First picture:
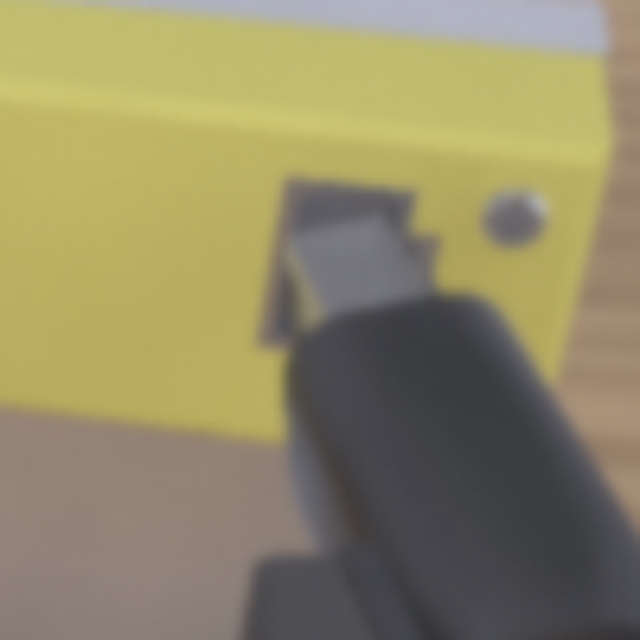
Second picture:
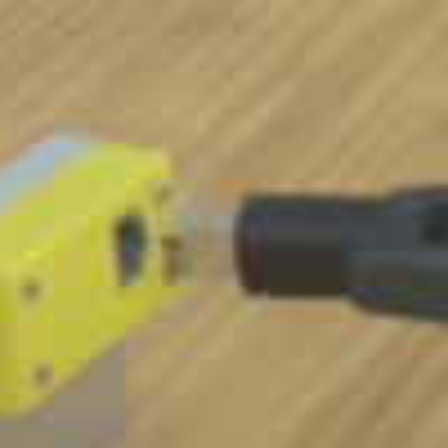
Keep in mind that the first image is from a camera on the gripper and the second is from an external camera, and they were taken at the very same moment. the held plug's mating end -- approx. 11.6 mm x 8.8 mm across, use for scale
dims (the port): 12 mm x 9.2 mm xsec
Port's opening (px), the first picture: (334, 271)
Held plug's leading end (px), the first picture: (339, 296)
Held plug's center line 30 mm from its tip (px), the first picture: (465, 539)
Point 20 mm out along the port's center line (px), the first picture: (326, 411)
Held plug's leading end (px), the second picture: (165, 242)
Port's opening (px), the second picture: (128, 248)
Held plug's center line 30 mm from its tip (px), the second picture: (327, 246)
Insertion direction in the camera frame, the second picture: [-0.87, -0.10, 0.48]
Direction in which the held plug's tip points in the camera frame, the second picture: [-0.97, 0.00, 0.24]
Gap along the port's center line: 8 mm
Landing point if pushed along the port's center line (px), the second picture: (127, 236)
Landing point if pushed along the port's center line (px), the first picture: (342, 244)
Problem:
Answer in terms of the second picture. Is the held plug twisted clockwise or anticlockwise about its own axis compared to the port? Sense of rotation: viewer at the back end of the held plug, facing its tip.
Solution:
Anticlockwise
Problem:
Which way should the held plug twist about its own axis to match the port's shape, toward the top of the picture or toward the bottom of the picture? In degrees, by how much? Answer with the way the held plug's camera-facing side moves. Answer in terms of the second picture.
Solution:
Up, 14°
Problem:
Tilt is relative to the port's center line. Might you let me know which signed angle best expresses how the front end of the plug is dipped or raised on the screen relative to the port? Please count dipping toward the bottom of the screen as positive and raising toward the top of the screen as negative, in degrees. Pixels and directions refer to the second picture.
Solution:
+8°
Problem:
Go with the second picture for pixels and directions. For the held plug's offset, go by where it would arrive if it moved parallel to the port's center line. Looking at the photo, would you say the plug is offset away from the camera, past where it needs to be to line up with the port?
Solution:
No
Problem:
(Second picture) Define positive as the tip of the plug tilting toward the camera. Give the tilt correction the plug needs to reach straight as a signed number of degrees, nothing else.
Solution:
-13
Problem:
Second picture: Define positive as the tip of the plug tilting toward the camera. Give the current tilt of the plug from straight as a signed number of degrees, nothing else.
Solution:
13
